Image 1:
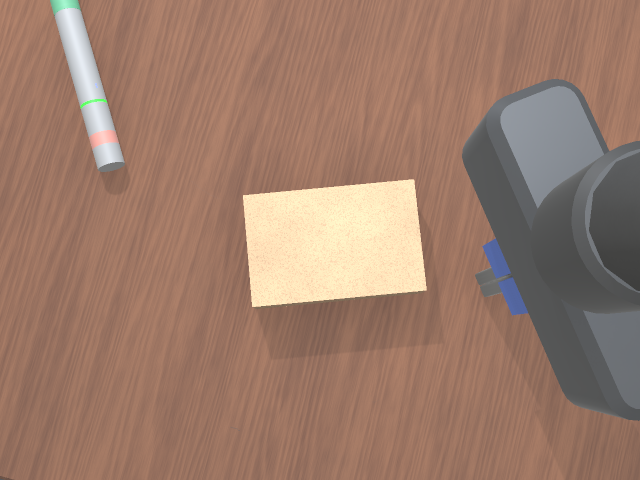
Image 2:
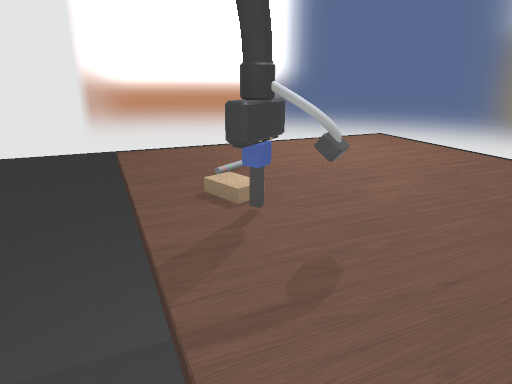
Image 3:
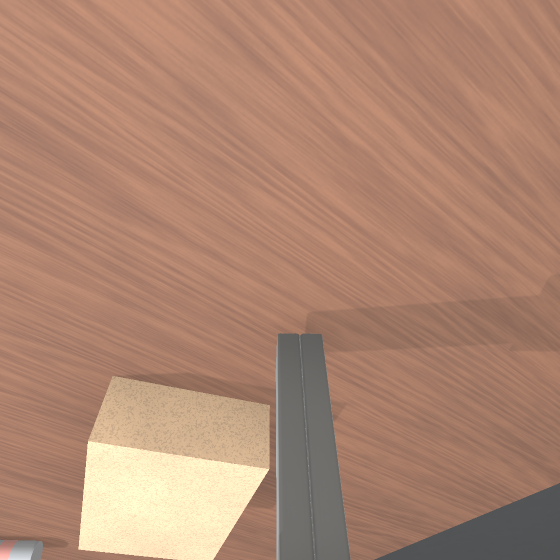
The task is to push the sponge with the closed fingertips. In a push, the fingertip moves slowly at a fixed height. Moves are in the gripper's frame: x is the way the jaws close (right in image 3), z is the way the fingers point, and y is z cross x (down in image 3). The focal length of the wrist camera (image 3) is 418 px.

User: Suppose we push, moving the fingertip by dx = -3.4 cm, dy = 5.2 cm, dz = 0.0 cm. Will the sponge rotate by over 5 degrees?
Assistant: No

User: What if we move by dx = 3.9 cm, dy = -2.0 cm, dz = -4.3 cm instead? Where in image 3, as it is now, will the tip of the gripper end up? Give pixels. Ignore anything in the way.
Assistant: (477, 432)

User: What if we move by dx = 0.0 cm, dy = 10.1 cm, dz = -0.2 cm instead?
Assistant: (285, 495)

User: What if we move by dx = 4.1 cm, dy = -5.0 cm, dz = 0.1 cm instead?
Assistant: (461, 225)

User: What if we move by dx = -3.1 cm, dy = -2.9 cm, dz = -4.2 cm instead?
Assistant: (172, 404)

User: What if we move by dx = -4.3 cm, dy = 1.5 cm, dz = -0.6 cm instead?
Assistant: (173, 390)

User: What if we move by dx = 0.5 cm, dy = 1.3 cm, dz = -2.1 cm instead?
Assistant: (315, 429)
